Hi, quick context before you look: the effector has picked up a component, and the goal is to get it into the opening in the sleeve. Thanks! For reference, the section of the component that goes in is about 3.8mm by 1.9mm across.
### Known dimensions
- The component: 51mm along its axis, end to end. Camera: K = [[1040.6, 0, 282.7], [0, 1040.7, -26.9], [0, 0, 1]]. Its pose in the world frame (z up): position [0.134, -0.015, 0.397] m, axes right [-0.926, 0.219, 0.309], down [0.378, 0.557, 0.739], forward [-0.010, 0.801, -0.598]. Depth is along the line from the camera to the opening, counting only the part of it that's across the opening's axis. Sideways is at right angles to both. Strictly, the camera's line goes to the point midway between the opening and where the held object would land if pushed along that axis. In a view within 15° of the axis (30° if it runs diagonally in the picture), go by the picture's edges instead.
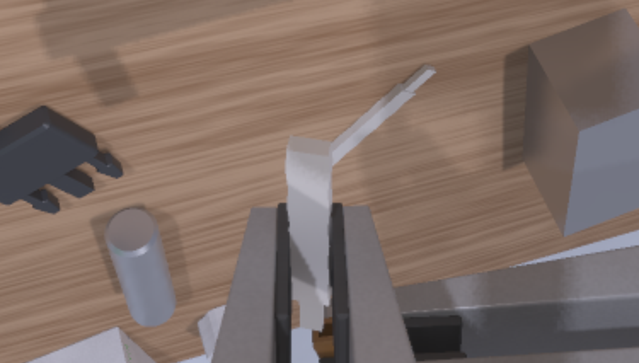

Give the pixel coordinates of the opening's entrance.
(330, 329)
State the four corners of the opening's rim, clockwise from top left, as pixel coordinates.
(318, 324), (342, 321), (343, 334), (318, 337)
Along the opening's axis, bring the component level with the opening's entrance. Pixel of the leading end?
(315, 331)
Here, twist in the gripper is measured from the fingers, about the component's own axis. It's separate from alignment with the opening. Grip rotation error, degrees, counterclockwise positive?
-11.4°
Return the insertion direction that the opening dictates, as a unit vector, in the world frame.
[0.02, 0.98, 0.18]
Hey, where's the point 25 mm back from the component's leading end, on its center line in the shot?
(310, 247)
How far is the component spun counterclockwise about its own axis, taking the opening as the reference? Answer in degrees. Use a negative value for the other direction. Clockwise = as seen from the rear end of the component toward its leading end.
-11.4
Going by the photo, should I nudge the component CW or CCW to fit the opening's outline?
Nudge it 11.4° CCW.
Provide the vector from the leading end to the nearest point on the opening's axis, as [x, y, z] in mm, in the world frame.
[-2.6, -0.1, 0.6]
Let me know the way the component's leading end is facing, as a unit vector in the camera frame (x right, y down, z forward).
[0.03, 0.71, 0.70]
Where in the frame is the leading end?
(312, 324)
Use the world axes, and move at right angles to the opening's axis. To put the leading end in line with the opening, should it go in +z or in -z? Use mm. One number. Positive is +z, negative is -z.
1
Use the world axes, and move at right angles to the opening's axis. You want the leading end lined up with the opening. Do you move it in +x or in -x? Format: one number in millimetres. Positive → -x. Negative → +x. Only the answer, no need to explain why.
3
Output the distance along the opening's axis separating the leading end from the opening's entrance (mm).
3
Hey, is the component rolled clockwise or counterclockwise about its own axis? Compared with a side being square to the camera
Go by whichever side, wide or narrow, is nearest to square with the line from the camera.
clockwise
